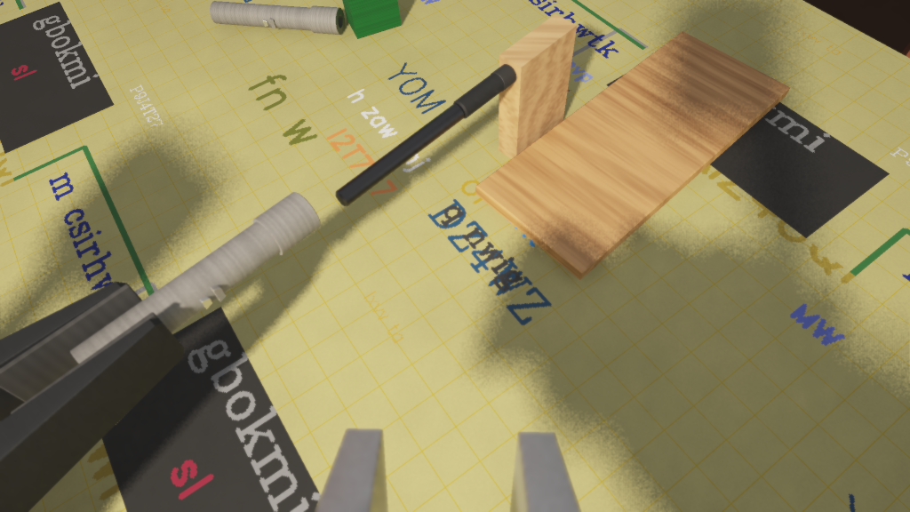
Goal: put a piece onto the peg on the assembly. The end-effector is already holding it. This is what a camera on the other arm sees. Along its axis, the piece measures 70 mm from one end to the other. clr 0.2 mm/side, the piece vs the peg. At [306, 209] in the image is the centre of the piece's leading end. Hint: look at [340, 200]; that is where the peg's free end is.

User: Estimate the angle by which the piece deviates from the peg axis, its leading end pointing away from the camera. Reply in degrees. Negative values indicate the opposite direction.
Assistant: 6
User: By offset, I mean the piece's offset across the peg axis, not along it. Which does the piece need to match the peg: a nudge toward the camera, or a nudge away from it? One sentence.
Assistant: It needs a nudge away from the camera.
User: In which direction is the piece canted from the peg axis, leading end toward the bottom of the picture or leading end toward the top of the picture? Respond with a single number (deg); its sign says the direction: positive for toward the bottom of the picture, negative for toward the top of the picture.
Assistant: 1
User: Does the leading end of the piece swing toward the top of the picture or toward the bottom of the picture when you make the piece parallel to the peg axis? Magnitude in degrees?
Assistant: Up, 1°
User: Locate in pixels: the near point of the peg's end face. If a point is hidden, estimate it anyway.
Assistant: [341, 199]
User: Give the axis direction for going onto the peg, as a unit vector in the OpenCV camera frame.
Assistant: [0.71, -0.62, 0.34]
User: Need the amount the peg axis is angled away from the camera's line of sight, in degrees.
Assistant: 75°
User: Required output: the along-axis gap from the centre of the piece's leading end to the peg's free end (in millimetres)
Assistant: 10.9 mm
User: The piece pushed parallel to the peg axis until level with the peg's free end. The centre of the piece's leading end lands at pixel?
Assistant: [334, 188]
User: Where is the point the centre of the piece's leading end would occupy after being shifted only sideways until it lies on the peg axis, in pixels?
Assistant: [313, 220]
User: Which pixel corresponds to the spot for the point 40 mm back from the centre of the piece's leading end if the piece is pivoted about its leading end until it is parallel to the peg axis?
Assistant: [192, 293]
